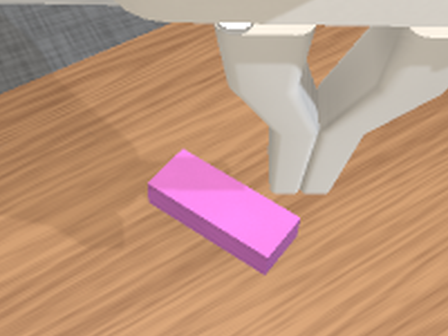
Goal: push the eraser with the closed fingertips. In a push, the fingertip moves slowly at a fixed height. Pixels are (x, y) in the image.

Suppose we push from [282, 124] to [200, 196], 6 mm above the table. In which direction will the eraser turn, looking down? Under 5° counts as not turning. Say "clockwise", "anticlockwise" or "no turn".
anticlockwise
